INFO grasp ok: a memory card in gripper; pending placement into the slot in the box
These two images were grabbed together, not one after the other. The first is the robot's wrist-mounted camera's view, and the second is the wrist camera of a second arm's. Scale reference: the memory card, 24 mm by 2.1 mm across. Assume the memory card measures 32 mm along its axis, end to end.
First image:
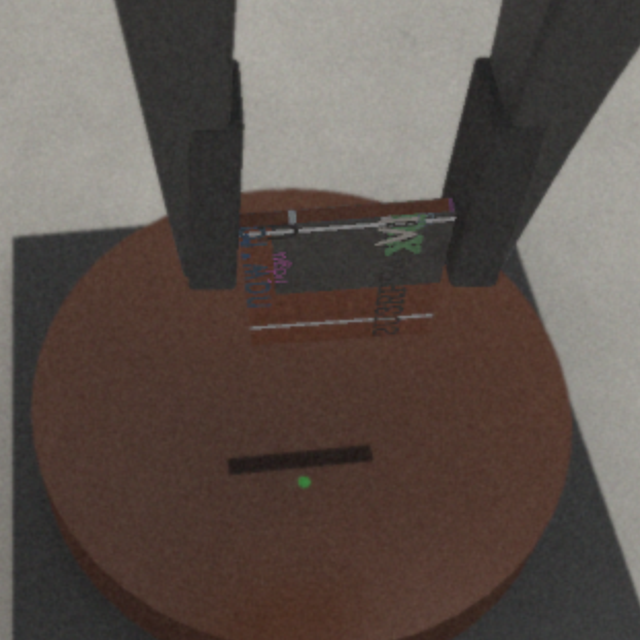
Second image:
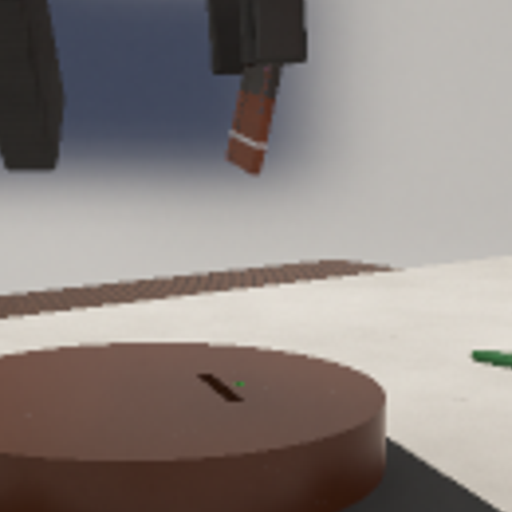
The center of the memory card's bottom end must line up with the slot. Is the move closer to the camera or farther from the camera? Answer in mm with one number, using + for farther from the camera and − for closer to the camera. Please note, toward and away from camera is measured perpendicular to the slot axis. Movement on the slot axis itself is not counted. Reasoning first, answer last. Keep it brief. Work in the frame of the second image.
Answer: The second image: leading end at (241, 167), slot at (219, 387)
The first image: leading end at (338, 333), slot at (300, 459)
Let g be the gap along the axis, d the offset away from the second image's camera, and s the offset to the right in the second image
s ≈ 4.3 mm
In the second image it looks 44.6 mm out along the axis: 0.97 g + 0.23 d = 44.6
In the first image it looks 3.2 mm across the axis (right is positive): 1.0 d - 0.03 s = 3.2
Solving: g = 45.2 mm, d = 3.3 mm
So: -3.3
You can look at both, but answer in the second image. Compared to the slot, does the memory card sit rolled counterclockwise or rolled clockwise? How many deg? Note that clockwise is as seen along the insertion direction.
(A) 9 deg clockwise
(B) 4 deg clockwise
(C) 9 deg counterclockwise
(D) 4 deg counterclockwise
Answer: B
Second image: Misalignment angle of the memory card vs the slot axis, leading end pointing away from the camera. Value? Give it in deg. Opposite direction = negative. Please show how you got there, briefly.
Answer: If it were straight, the memory card would be seen about 87° from end-on
It's seen about 85° from end-on
Its tail end leans 87 - 85 = 2° closer to the camera, so its leading end points farther from the camera
So: +2
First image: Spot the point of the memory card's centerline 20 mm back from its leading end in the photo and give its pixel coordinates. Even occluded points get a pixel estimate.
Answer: (342, 264)
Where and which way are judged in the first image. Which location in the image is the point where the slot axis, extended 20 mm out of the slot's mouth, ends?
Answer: (307, 399)
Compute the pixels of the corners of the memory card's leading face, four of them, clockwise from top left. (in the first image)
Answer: (251, 332), (426, 320), (428, 334), (252, 346)
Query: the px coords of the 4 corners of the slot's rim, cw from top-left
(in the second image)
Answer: (195, 374), (210, 373), (244, 401), (228, 402)
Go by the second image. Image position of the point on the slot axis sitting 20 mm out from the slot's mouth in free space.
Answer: (219, 290)
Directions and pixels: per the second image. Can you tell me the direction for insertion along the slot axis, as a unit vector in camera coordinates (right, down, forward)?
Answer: [-0.01, 1.00, 0.08]
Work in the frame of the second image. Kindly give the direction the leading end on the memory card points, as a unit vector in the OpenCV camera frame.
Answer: [-0.20, 0.97, 0.11]
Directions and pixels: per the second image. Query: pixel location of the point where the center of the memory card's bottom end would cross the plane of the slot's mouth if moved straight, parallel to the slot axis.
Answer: (240, 383)
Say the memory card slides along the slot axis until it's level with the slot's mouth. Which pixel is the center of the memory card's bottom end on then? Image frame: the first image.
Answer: (316, 485)
